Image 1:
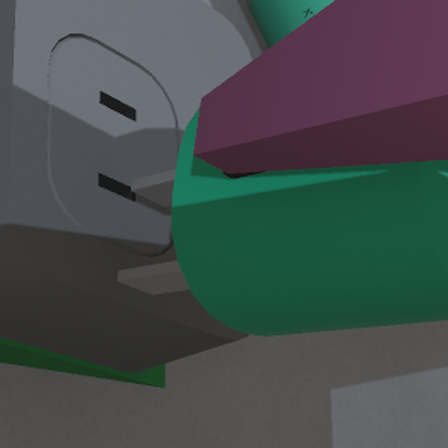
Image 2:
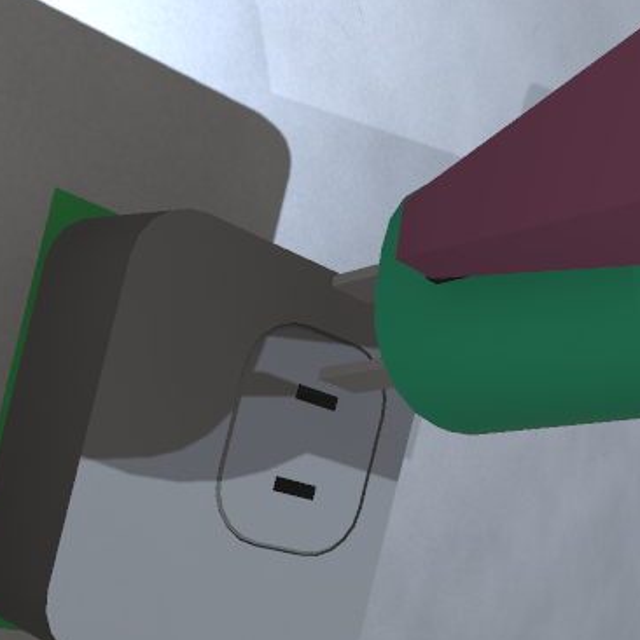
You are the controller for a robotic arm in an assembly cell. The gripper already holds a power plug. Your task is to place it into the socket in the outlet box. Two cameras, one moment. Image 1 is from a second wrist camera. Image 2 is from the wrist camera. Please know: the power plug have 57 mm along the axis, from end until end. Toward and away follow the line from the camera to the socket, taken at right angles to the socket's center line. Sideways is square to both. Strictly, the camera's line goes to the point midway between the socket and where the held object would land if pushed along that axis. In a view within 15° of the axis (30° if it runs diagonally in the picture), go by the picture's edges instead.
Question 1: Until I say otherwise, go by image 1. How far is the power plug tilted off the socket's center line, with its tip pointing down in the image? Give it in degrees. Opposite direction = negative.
-8
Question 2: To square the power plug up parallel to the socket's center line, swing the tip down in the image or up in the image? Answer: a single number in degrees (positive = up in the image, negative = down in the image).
-8
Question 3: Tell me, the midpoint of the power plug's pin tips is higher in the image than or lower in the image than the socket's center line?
lower
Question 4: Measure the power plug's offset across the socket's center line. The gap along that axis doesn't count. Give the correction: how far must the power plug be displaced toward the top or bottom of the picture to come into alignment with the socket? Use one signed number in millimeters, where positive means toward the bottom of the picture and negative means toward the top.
-12.4 mm
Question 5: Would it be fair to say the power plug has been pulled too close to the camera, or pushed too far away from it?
pulled
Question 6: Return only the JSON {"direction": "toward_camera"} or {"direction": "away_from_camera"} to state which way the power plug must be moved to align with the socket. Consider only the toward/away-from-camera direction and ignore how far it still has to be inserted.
{"direction": "away_from_camera"}
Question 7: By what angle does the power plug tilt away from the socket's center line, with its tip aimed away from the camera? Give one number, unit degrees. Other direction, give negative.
7
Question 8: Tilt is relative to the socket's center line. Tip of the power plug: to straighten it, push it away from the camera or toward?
Toward
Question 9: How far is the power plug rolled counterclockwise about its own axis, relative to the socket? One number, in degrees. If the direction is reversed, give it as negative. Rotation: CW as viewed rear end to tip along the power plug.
-1
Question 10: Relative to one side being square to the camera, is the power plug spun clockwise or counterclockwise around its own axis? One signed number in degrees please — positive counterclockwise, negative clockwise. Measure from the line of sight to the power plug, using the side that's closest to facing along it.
-27
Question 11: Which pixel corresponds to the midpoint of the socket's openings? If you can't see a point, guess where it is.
(117, 146)
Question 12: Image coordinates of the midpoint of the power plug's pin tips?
(140, 238)
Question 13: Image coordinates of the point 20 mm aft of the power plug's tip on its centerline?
(246, 217)
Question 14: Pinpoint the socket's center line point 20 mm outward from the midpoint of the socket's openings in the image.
(220, 92)
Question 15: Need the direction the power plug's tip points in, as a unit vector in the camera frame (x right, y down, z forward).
[-0.74, 0.00, 0.67]
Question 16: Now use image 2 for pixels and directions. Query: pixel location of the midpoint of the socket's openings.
(306, 443)
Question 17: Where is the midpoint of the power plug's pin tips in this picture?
(342, 335)
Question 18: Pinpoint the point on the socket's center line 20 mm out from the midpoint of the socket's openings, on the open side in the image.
(402, 459)
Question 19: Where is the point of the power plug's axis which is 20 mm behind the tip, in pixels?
(451, 312)
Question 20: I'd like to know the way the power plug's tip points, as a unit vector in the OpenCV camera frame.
[-0.74, 0.00, 0.67]
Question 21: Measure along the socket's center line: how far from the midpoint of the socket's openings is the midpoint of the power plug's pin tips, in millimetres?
3.7 mm
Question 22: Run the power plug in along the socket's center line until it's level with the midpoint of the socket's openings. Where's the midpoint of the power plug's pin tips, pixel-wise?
(325, 334)
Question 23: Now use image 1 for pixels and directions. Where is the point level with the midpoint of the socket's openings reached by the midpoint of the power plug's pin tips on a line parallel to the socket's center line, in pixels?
(122, 246)
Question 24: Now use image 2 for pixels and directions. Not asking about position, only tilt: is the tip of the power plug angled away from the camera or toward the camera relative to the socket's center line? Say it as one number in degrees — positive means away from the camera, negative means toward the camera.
-3
